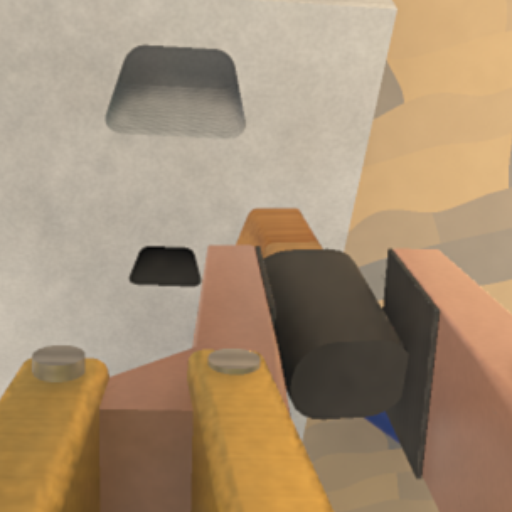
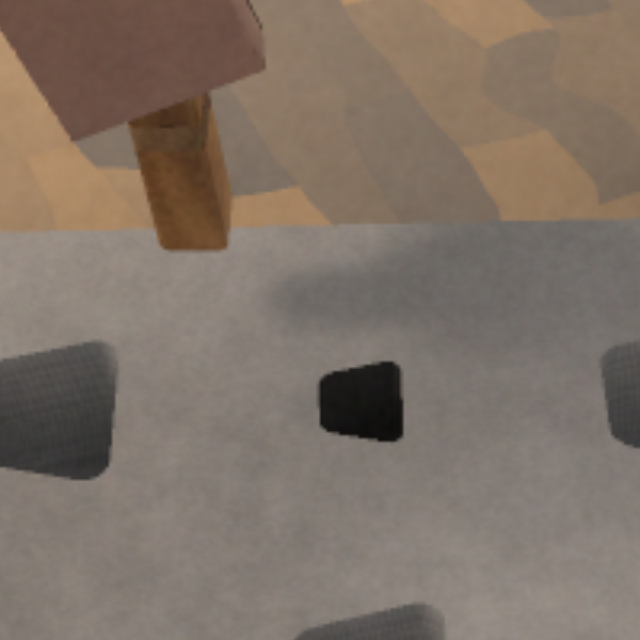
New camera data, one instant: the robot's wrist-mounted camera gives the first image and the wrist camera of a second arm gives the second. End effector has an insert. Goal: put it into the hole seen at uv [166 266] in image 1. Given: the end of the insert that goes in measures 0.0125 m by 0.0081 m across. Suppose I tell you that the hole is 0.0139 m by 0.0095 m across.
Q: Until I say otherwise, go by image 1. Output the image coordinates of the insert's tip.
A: (272, 228)
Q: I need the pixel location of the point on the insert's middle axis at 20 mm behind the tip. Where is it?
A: (304, 291)
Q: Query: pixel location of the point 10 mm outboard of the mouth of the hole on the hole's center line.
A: (166, 300)
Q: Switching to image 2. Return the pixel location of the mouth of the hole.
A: (360, 401)
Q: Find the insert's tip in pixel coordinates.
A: (196, 227)
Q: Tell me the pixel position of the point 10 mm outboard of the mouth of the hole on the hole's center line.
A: (358, 332)
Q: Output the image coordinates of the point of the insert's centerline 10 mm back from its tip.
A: (177, 147)
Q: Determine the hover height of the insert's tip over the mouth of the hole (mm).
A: 12.1
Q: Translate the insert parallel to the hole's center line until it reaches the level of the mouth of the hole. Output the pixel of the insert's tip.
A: (205, 312)
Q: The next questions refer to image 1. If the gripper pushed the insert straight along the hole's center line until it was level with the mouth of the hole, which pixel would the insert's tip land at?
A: (265, 189)
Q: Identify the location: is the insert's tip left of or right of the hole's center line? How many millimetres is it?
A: 19.3 mm right
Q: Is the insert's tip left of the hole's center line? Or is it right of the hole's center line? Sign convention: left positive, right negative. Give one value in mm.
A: -19.3
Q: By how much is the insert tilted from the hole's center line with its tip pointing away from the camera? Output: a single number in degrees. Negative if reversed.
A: 7
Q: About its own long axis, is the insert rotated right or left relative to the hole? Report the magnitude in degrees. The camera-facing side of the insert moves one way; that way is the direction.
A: 0°
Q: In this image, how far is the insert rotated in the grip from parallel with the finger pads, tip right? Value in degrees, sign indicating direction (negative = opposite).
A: -10
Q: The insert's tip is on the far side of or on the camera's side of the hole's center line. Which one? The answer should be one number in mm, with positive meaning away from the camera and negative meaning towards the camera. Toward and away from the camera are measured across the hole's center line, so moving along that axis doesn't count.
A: -15.3
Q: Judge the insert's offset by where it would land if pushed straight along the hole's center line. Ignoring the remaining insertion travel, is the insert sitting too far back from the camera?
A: No.
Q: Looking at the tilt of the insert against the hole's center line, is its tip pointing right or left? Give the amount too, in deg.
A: 8° left
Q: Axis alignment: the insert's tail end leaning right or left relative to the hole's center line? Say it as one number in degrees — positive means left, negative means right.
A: -8
